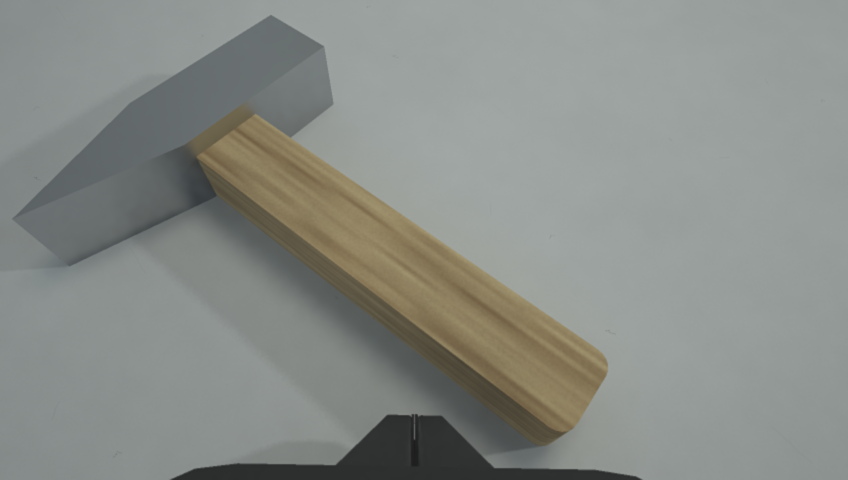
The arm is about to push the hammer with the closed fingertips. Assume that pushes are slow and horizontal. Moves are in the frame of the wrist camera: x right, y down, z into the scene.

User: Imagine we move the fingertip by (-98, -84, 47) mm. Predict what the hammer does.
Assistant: It slides, and turns clockwise by about 20° (seen from above).

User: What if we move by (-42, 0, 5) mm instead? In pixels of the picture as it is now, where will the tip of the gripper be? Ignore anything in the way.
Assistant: (271, 422)

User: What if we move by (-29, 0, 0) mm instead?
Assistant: (313, 427)
